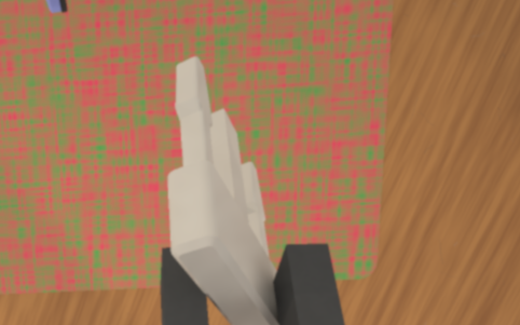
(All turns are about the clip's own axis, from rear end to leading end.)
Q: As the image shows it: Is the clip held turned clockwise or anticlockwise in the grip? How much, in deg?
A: Anticlockwise, 27°

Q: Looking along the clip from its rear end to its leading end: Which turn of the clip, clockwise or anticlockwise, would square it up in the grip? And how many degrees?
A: Clockwise, 27°

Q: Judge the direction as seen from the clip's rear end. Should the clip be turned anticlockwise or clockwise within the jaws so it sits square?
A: Clockwise
